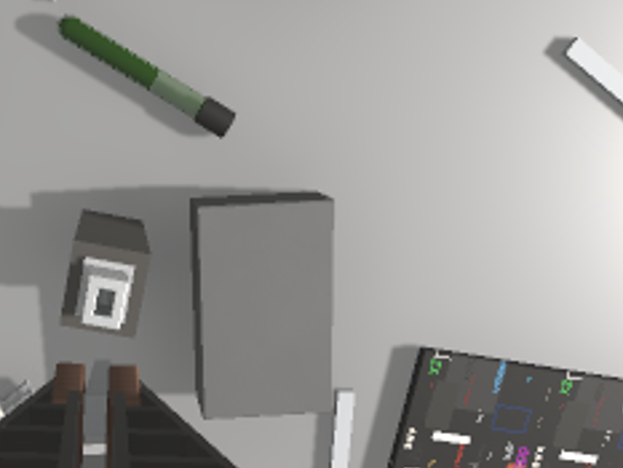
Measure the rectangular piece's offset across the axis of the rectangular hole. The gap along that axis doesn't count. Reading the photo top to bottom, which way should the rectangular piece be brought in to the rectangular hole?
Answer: Toward the top

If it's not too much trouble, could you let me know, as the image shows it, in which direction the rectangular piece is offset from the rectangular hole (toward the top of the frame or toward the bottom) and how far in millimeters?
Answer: Toward the bottom of the frame, 9 mm

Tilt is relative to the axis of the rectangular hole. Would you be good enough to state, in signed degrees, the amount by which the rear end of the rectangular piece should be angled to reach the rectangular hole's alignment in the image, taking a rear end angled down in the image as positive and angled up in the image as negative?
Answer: +11°
